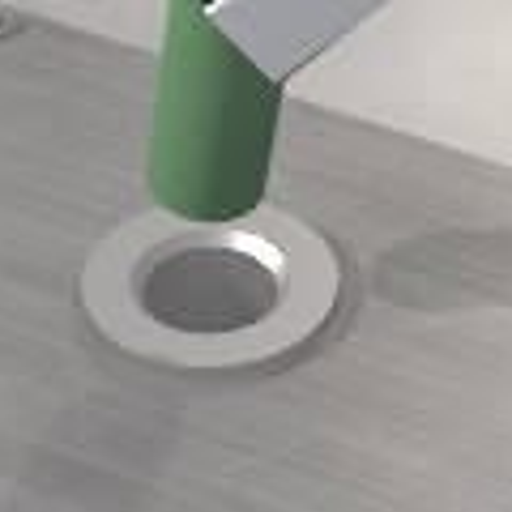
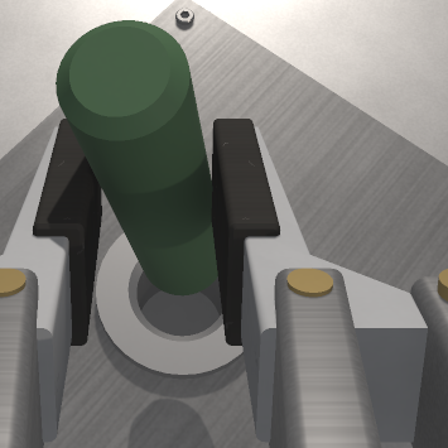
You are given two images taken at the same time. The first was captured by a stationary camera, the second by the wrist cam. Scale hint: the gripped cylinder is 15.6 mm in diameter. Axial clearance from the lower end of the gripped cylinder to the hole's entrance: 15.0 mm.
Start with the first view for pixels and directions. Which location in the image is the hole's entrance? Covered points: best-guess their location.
(209, 280)
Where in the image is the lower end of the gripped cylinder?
(203, 190)
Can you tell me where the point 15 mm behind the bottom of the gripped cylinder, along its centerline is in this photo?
(217, 103)
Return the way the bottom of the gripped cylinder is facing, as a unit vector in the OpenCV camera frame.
[-0.13, 0.54, 0.83]
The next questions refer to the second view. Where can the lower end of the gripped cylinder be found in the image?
(183, 256)
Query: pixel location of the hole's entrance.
(181, 289)
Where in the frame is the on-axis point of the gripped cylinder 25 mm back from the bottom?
(168, 212)
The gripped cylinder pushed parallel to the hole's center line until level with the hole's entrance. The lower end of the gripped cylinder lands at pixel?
(181, 287)
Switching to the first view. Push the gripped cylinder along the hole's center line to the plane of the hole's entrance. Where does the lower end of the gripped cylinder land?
(207, 281)
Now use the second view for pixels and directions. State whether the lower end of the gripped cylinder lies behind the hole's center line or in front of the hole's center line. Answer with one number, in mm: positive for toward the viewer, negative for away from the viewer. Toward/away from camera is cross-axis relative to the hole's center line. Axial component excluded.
0
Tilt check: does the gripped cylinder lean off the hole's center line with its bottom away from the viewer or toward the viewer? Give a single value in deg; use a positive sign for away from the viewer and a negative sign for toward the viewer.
8
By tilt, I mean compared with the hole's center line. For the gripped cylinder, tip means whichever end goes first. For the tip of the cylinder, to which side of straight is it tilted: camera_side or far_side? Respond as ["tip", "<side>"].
["tip", "far_side"]
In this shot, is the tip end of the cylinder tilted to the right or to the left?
It's tilted to the right.
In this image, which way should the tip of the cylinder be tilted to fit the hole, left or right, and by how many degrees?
Left, 7 degrees
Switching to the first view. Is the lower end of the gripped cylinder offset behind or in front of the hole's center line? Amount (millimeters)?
0 mm
